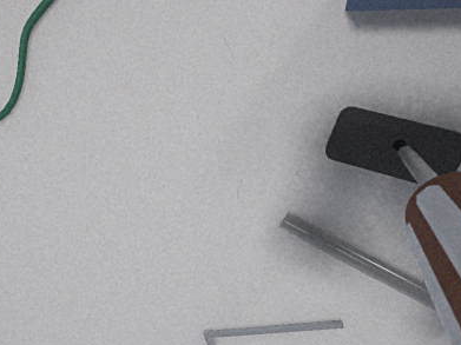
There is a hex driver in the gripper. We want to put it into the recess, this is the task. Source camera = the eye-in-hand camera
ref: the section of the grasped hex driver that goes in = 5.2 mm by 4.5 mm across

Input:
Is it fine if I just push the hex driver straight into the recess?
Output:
Yes. It's lined up and straight, so push it straight in.
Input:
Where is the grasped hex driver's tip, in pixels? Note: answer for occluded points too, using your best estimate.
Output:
[405, 151]
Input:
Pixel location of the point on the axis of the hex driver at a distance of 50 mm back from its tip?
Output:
[429, 181]
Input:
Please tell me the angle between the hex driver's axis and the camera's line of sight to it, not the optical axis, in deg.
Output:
13 degrees
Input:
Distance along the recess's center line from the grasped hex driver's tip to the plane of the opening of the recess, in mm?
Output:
Unclear from nearly end-on: roughly 0 to 22 mm. A side view would help.
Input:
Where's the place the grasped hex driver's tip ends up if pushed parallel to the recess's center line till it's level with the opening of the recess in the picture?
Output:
[399, 145]
